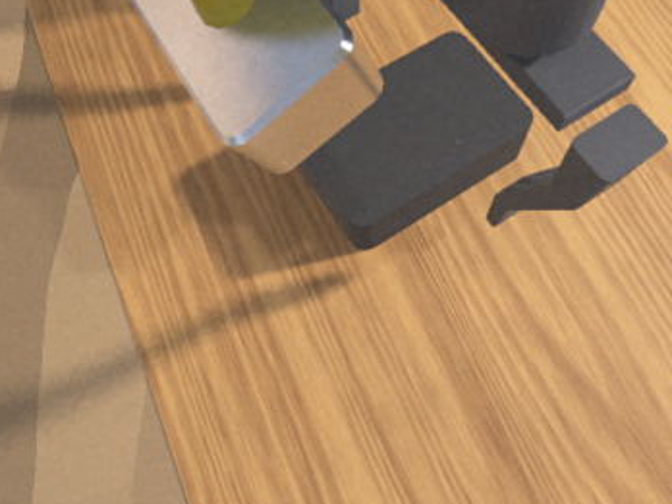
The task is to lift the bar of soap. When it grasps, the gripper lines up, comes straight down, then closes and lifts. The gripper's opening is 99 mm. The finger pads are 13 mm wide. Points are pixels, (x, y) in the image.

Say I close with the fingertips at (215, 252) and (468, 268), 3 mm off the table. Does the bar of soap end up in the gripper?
No.
